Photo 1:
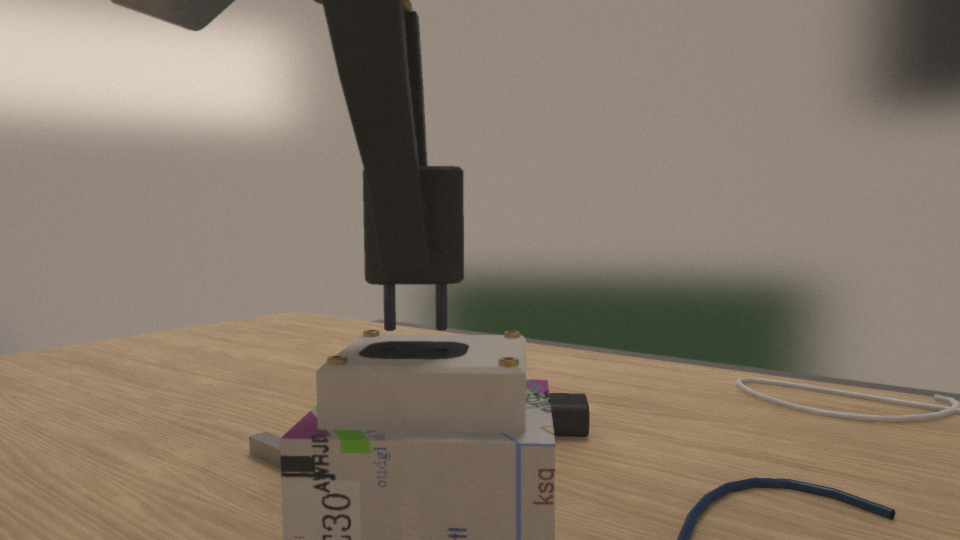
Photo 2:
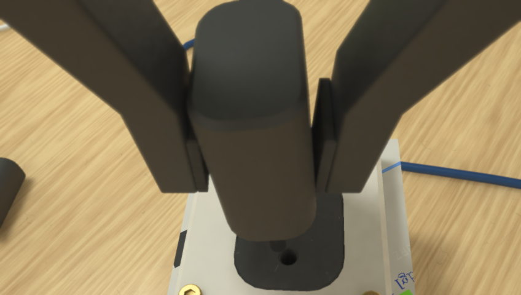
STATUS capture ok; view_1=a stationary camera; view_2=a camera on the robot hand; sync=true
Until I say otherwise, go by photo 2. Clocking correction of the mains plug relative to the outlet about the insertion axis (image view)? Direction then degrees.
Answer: CW 5 deg
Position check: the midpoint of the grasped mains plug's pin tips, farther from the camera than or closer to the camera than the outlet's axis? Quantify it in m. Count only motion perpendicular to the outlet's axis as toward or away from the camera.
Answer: farther, 0.0005 m
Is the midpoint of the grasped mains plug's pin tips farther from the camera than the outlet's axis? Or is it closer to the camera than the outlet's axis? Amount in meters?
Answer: farther, 0.0005 m
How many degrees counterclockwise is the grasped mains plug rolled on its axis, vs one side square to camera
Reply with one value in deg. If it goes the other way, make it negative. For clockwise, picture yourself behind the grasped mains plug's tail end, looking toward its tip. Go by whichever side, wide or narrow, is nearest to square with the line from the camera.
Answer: -8
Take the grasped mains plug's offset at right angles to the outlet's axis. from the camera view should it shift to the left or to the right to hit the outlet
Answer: to the right
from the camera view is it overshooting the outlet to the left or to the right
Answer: to the left
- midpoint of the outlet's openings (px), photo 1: (415, 349)
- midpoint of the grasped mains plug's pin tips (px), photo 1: (415, 329)
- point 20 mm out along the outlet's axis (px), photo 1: (414, 295)
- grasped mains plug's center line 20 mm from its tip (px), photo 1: (415, 275)
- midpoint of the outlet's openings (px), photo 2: (289, 226)
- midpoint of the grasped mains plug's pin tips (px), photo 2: (277, 214)
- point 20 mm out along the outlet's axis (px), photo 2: (284, 188)
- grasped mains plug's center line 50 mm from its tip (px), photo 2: (253, 87)
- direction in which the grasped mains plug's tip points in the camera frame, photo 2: [0.12, 0.62, 0.78]
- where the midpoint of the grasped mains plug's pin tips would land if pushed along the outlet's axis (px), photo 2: (279, 226)
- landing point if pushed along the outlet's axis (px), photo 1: (416, 347)
